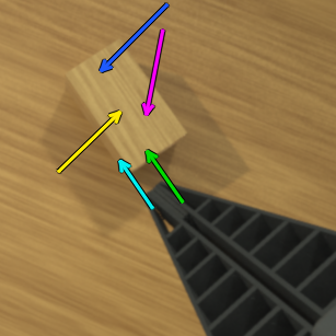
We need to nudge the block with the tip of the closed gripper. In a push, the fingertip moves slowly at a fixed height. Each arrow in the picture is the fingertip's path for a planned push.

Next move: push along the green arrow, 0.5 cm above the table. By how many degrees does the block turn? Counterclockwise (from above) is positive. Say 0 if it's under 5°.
0
